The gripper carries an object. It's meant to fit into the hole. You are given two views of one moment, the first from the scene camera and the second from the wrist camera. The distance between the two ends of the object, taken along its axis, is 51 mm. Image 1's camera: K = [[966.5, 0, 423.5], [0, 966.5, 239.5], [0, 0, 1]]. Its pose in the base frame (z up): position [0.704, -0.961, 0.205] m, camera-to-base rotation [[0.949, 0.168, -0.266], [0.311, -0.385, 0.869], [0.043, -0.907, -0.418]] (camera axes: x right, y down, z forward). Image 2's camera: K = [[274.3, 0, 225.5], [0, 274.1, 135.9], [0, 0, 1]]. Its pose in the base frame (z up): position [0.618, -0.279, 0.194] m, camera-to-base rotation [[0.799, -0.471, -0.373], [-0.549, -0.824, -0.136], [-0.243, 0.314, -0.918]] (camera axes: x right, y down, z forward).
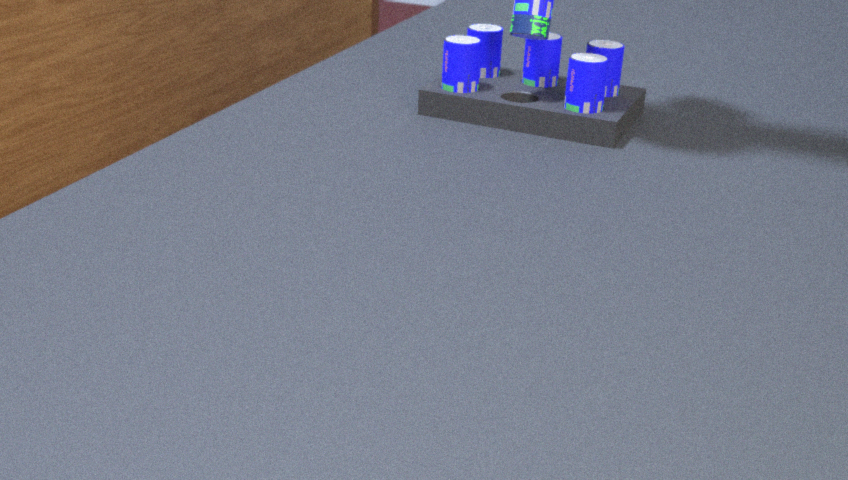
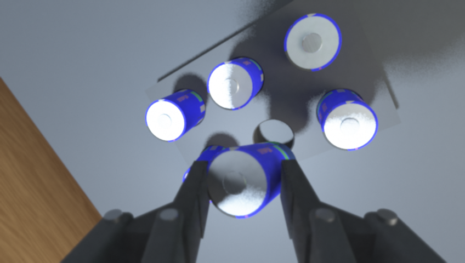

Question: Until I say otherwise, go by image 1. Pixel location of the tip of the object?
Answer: (528, 36)
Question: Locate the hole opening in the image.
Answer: (520, 96)
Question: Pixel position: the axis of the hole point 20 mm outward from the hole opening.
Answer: (522, 68)
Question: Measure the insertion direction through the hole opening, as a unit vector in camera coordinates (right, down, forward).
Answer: [-0.04, 0.91, 0.42]
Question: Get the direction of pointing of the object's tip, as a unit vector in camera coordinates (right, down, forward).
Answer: [-0.13, 0.99, 0.10]
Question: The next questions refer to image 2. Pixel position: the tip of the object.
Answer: (272, 165)
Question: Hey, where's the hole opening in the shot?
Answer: (273, 139)
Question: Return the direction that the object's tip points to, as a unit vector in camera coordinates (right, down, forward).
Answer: [0.42, -0.03, 0.91]
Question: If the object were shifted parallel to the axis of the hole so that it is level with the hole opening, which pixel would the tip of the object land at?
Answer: (278, 139)
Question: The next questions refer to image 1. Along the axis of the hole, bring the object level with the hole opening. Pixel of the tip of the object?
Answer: (523, 98)
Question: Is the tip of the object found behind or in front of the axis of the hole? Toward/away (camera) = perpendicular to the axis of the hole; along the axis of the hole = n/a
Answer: in front
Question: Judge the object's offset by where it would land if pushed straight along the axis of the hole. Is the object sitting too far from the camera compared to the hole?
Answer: No
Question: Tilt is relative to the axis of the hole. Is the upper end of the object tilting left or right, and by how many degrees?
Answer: Right, 3 degrees
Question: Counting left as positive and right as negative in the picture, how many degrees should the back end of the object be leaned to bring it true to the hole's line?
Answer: 3°
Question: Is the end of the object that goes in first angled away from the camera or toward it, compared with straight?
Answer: toward
